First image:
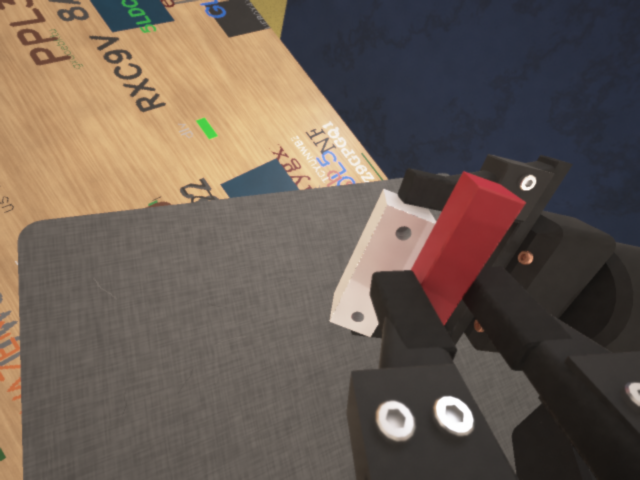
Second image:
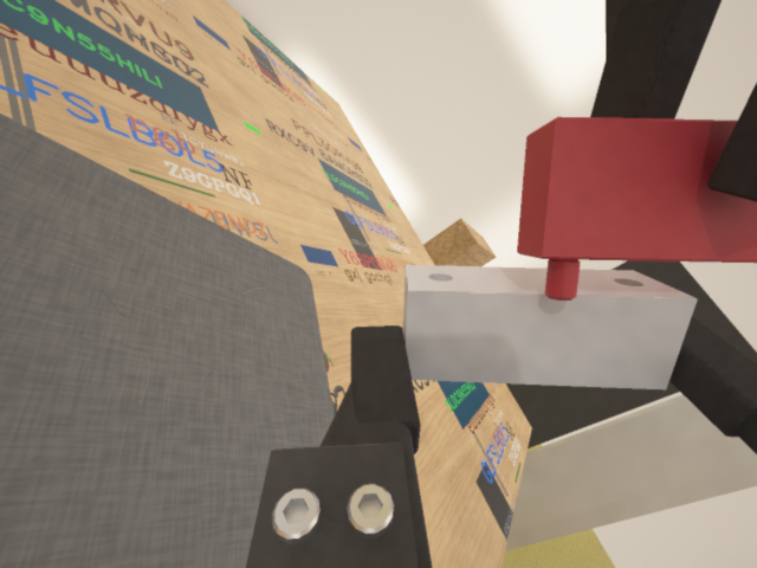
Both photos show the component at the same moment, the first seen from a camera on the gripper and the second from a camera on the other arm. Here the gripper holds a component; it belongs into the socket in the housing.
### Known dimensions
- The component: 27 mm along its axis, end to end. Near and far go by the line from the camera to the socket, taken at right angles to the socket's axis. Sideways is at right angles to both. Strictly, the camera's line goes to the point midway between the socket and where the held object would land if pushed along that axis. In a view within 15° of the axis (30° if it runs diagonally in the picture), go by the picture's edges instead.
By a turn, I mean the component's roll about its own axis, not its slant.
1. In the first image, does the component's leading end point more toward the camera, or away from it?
Away
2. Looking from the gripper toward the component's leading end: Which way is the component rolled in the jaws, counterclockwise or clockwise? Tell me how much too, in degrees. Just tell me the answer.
18° clockwise
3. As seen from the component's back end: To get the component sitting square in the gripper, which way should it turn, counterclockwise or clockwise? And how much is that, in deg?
18° counterclockwise
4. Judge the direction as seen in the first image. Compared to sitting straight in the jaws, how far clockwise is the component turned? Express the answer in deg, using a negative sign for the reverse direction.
18
